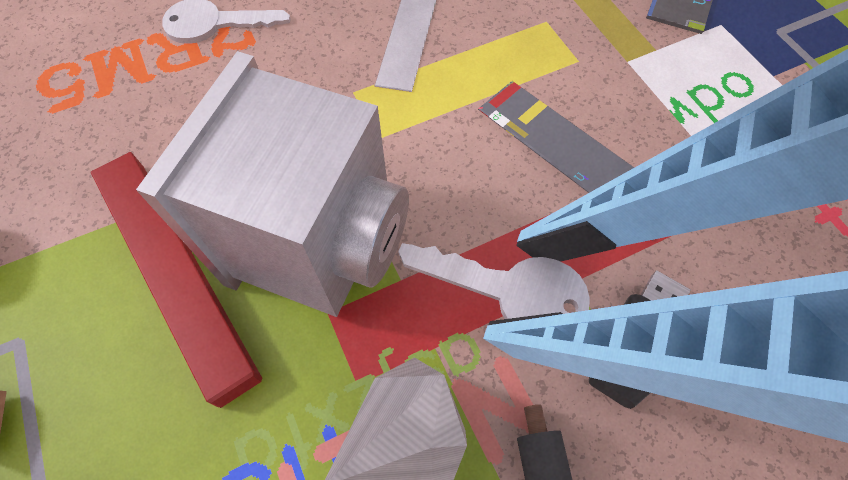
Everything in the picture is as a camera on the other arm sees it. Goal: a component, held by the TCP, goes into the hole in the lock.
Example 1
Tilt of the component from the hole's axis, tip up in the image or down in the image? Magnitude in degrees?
0.0°
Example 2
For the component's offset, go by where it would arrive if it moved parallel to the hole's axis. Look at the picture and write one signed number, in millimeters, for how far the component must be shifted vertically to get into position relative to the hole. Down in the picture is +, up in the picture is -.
-2 mm
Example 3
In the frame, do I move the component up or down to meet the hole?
up
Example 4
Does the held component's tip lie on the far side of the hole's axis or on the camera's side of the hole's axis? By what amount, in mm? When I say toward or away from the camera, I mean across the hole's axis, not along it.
1 mm to the far side
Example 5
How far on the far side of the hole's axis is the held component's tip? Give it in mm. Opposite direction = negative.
1
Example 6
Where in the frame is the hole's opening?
(389, 238)
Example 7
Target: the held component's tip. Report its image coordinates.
(400, 248)
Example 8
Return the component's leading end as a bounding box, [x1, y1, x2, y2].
[398, 243, 402, 254]
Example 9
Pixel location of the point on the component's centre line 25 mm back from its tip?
(483, 277)
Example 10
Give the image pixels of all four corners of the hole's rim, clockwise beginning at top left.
(395, 222), (396, 226), (383, 253), (382, 249)
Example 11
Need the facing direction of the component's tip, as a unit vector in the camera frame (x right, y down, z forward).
[-0.93, -0.32, 0.17]
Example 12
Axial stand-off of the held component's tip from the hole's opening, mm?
4 mm
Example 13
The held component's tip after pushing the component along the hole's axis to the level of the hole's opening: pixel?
(388, 244)
